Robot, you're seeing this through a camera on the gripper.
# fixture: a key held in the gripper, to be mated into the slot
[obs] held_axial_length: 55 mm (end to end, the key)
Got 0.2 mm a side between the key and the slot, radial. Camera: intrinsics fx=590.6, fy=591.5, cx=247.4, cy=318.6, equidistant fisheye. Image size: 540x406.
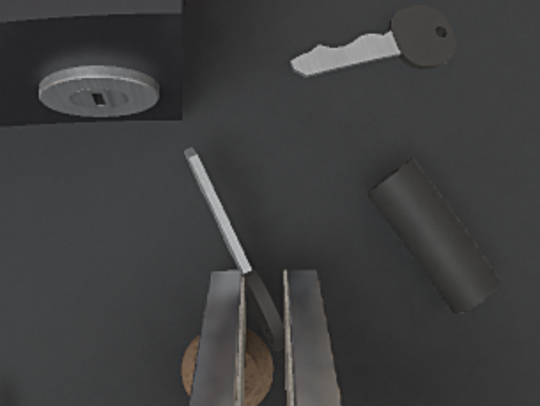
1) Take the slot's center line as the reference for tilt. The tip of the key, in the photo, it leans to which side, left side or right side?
left
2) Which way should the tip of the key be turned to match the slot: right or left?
Right
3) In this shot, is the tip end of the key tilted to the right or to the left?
It's tilted to the left.
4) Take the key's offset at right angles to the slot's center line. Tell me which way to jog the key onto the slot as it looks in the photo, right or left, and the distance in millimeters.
Left, 22.2 millimeters
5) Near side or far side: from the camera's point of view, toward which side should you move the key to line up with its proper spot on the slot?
Near side
